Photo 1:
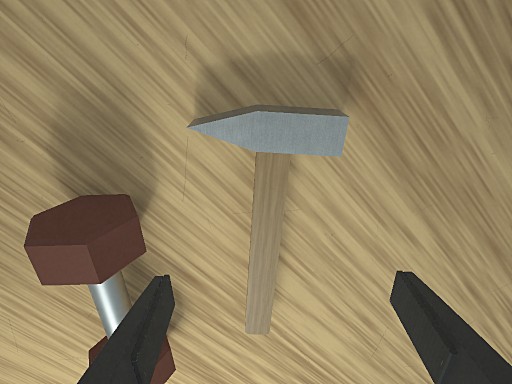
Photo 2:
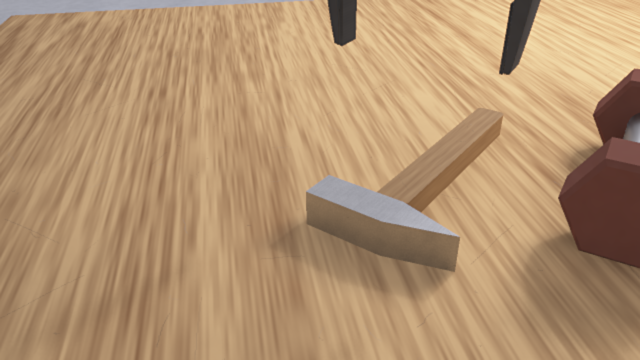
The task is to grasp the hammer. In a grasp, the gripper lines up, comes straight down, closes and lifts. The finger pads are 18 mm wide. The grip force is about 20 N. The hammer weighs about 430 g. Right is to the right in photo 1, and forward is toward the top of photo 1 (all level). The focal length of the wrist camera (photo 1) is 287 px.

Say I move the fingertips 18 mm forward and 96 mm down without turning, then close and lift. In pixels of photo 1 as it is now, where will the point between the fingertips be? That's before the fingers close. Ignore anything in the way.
(271, 169)

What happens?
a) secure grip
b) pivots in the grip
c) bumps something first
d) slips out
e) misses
a
